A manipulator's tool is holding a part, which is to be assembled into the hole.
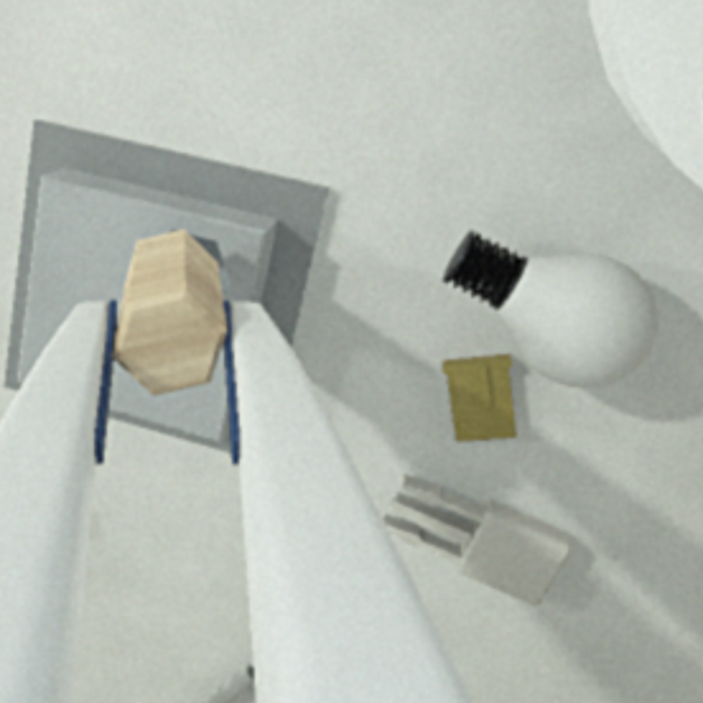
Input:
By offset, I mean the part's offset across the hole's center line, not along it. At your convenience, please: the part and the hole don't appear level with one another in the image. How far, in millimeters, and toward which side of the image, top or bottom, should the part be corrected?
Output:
Toward the bottom, 2.8 mm

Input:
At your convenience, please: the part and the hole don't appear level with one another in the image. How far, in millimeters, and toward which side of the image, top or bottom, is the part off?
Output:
Toward the top, 2.8 mm

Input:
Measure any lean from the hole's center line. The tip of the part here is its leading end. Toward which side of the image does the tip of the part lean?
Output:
Left

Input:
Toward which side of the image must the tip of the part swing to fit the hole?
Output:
Right

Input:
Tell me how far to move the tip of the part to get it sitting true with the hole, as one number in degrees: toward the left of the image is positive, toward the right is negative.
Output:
-16.4°

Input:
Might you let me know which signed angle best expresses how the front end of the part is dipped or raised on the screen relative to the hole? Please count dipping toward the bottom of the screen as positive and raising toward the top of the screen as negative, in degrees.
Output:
-2.4°
